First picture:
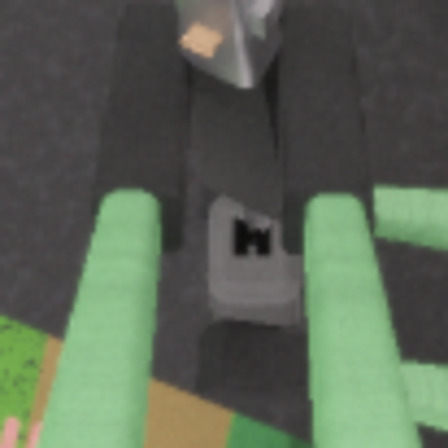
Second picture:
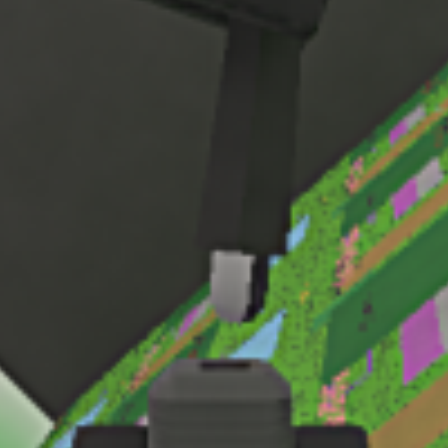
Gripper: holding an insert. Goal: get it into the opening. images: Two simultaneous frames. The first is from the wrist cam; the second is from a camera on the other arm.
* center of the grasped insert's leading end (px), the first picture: (259, 215)
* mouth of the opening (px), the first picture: (252, 236)
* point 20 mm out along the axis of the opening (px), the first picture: (250, 184)
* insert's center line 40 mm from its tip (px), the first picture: (233, 57)
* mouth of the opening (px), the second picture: (225, 365)
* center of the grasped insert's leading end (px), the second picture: (235, 321)
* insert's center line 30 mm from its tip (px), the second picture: (263, 58)
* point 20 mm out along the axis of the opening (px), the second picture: (225, 188)
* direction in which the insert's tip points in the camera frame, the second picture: [-0.11, 0.99, -0.06]
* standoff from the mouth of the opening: 5 mm
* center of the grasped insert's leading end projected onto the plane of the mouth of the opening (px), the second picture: (235, 367)
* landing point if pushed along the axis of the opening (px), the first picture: (259, 228)

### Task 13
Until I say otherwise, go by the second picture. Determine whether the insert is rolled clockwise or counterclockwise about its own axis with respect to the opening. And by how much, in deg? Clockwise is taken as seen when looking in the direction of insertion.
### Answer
Can't tell exactly from this view: probably between 34° clockwise and 3° clockwise. A closer look or another angle would help.

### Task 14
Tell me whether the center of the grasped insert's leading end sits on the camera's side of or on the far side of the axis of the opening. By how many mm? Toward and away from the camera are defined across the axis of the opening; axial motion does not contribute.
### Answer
camera's side, 1 mm

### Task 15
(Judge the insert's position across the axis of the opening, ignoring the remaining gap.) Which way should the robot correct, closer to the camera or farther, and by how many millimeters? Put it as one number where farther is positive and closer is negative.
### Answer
+1 mm

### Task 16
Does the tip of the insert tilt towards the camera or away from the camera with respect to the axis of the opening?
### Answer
towards

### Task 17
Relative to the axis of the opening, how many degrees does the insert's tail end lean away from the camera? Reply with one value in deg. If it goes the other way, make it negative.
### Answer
4

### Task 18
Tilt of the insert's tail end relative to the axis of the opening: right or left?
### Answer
right

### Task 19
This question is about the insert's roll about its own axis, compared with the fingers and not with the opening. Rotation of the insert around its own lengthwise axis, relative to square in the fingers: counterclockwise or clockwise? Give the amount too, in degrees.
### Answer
Unclear from this view: probably between 44° clockwise and 13° clockwise. A closer look or another angle would help.

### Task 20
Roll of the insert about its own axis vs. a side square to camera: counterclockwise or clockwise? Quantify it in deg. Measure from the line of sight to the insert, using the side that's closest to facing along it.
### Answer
Unclear from this view: probably between 33° clockwise and 16° counterclockwise. A closer look or another angle would help.

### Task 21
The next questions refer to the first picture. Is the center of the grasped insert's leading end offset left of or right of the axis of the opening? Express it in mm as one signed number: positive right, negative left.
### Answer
1
